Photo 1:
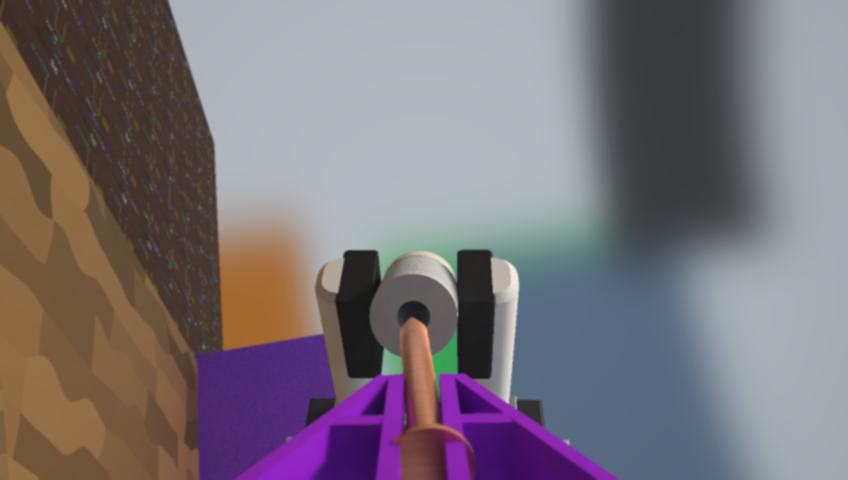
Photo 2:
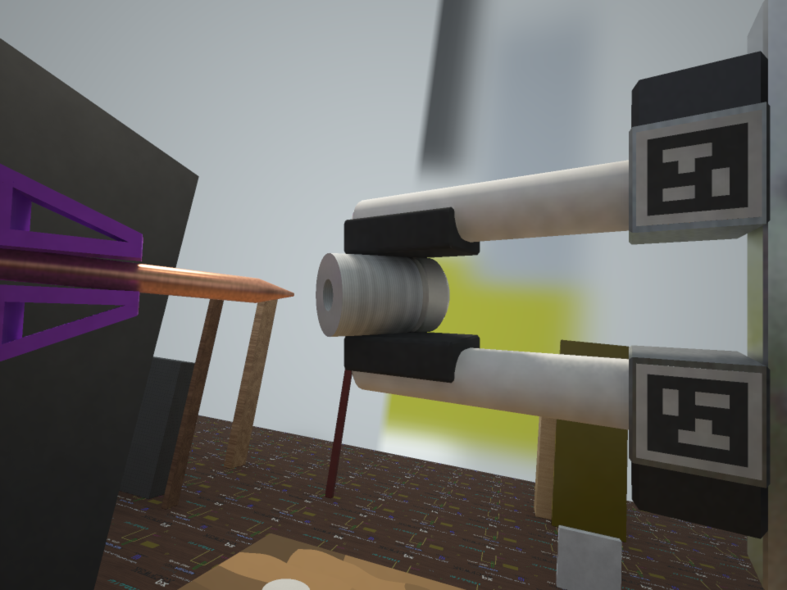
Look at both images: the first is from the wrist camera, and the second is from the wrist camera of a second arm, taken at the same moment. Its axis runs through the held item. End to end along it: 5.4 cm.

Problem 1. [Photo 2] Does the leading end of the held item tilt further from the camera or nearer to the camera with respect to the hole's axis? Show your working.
If it were straight, the held item would be seen about 77° from end-on
It's seen about 72° from end-on
Its back end leans 77 - 72 = 5° nearer to the camera, so its leading end points further from the camera
Answer: Further
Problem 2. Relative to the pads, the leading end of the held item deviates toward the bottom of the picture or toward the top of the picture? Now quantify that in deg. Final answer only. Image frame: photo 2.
Down, 3°
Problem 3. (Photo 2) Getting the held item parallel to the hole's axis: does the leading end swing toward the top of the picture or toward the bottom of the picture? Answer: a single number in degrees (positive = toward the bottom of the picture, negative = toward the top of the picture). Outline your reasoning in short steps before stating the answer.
Leading end at (293, 294)
30 mm back along its center line: (132, 277)
If it were straight, that would be at (132, 294)
The difference has a component of 17.0 px toward the top of the picture
At about 5.43 px/mm, that's 17.0 / 5.43 = 3.1 mm
Its back end leans asin(3.1 / 30) = 6° that way, so its leading end points toward the bottom of the picture
Answer: -6
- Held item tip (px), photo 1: (411, 318)
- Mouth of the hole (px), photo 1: (413, 317)
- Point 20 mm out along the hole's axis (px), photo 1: (407, 347)
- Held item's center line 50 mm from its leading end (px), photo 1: (428, 453)
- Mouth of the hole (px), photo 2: (327, 295)
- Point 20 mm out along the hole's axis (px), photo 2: (232, 295)
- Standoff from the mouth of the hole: 7.3 mm
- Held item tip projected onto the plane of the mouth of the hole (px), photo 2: (325, 294)
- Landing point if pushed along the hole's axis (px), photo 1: (413, 309)
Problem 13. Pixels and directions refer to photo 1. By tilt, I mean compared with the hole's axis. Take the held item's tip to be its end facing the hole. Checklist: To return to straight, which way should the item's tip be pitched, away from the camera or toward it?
The tip should be pitched 3° away from the camera.
